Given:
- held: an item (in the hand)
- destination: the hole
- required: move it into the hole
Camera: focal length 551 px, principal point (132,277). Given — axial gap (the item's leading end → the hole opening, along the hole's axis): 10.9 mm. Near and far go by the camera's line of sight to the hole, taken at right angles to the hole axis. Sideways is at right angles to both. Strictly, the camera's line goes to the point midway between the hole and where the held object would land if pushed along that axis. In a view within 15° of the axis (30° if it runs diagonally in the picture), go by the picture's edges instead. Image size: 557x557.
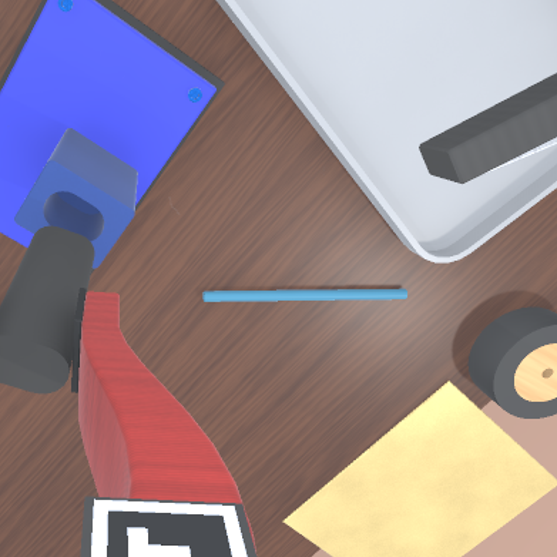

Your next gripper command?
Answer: Twist the item 13.0° clockwise, as seen from its tail end. Move the item 6.1 mm towards the camera. Then slide it straight in.
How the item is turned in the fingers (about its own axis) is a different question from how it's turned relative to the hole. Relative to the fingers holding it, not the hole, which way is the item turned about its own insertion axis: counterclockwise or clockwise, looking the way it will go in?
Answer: Clockwise
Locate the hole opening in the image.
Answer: (73,217)
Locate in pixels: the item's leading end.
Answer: (63,249)
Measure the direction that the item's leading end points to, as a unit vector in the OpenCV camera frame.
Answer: [0.03, -0.47, 0.88]
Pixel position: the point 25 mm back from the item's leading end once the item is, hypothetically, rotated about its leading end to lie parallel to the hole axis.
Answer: (49,290)
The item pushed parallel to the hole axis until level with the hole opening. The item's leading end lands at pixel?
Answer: (68,234)
